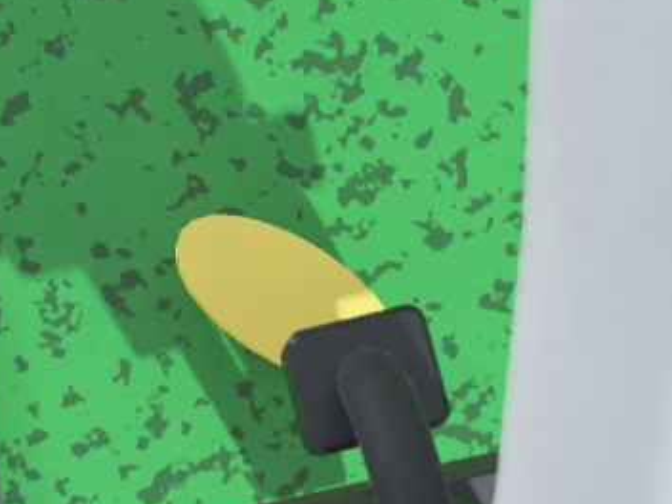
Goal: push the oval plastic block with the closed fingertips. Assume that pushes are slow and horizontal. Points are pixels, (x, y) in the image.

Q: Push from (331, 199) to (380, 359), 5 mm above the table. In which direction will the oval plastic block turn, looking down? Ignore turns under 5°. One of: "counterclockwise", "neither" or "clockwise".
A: clockwise
